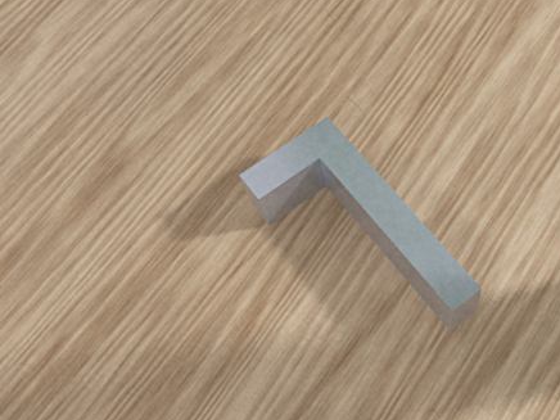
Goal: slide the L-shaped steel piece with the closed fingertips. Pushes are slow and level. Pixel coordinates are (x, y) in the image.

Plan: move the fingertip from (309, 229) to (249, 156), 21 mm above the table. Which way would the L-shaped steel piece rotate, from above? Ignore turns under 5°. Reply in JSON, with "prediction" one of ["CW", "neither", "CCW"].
{"prediction": "CW"}
